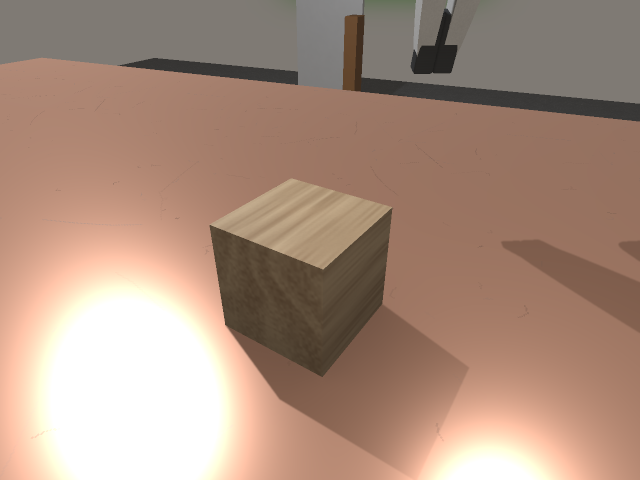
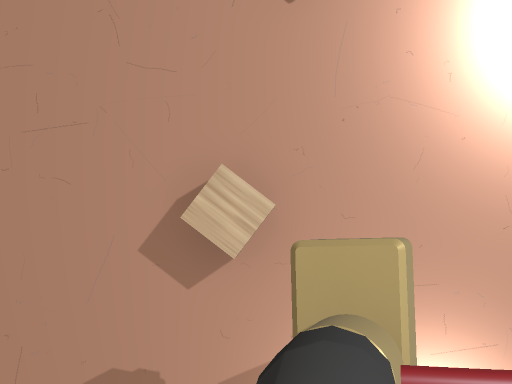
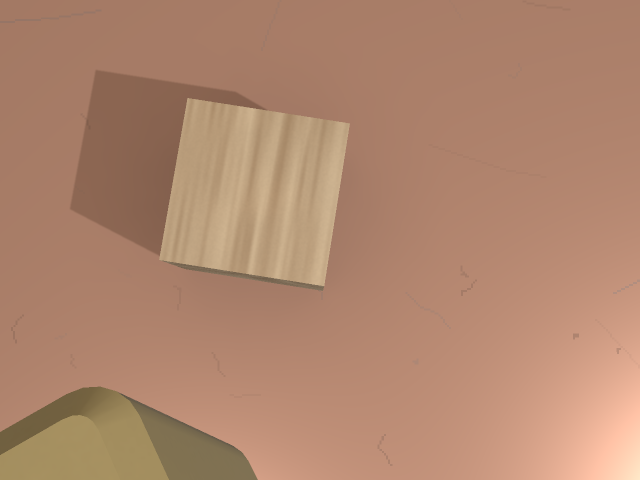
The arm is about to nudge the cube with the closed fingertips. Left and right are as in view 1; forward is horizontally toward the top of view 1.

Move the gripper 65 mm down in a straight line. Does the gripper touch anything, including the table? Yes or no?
No
